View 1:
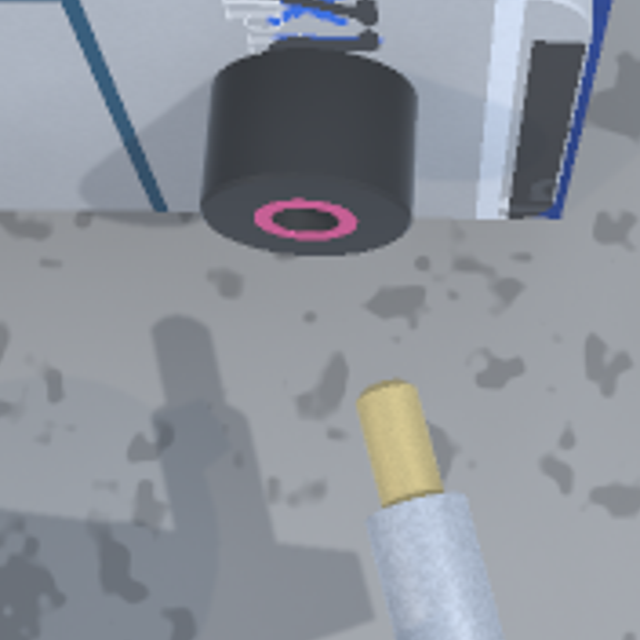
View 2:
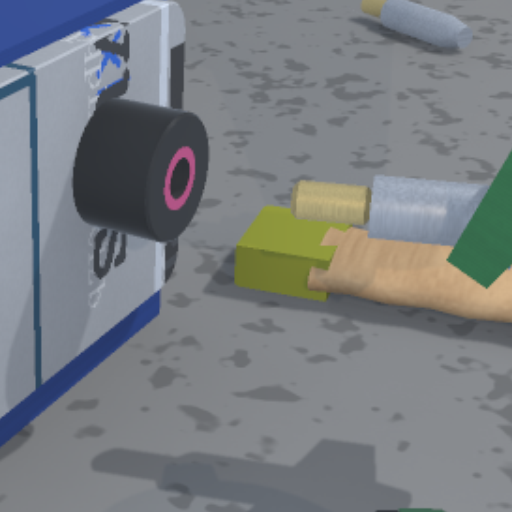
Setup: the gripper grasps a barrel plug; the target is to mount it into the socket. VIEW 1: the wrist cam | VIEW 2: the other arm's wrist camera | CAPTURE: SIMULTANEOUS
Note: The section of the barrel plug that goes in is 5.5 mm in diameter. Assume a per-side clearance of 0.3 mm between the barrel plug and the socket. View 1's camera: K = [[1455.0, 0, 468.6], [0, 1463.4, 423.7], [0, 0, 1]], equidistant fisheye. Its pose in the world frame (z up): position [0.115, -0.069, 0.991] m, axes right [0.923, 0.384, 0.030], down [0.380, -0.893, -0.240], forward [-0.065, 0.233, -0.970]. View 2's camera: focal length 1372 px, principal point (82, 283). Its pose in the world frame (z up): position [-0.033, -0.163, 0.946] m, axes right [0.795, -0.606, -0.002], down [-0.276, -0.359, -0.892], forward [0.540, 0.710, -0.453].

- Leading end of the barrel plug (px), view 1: (383, 387)
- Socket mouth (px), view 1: (305, 220)
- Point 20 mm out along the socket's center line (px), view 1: (291, 443)
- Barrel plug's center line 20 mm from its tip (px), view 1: (442, 611)
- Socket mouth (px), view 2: (179, 178)
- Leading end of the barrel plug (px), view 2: (292, 198)
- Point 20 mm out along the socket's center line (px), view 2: (311, 208)
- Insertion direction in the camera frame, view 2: [-0.85, -0.24, 0.47]
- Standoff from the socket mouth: 14.1 mm
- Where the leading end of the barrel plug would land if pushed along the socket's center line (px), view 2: (203, 178)
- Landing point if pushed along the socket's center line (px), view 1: (390, 233)
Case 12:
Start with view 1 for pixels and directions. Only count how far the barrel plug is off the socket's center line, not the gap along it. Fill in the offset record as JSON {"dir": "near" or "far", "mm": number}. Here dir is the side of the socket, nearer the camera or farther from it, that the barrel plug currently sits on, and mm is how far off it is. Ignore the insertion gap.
{"dir": "far", "mm": 2.2}
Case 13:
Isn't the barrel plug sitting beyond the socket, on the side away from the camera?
Yes
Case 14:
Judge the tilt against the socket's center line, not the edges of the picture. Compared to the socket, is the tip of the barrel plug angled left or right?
Left.
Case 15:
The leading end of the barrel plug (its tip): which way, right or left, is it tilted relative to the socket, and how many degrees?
Left, 16°
